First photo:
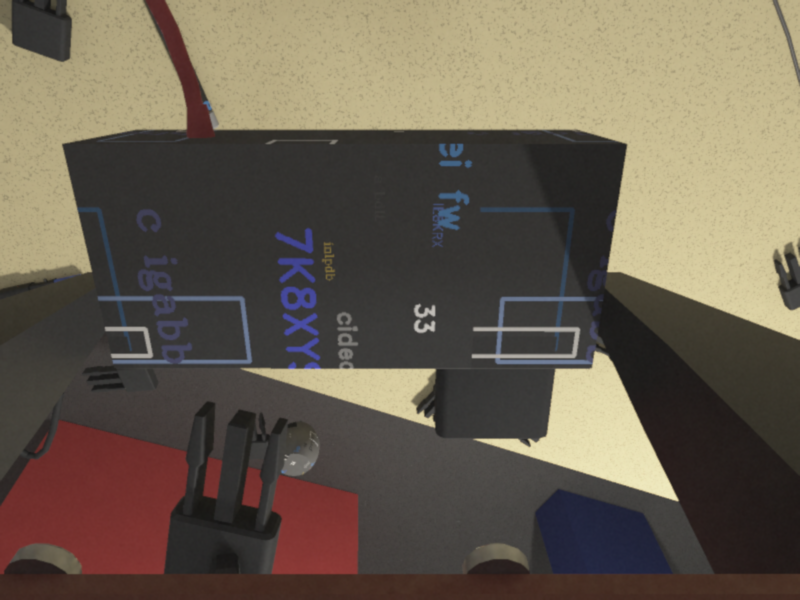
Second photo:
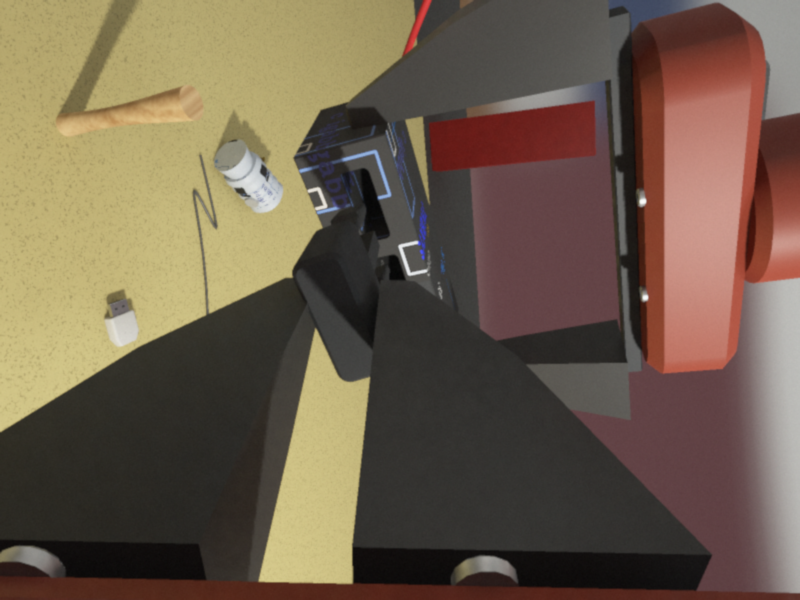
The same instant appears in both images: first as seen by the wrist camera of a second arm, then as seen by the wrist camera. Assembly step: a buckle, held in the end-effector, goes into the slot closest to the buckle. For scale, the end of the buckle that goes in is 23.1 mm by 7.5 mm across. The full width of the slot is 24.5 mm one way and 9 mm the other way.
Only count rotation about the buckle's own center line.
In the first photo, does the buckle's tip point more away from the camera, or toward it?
toward

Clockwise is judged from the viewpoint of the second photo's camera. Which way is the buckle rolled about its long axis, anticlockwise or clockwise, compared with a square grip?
anticlockwise

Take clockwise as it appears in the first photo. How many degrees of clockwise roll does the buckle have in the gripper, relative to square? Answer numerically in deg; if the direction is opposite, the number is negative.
21

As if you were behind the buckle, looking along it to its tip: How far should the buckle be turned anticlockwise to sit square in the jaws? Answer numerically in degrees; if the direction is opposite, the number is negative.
-21

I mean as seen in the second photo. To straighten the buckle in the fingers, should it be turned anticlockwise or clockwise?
clockwise
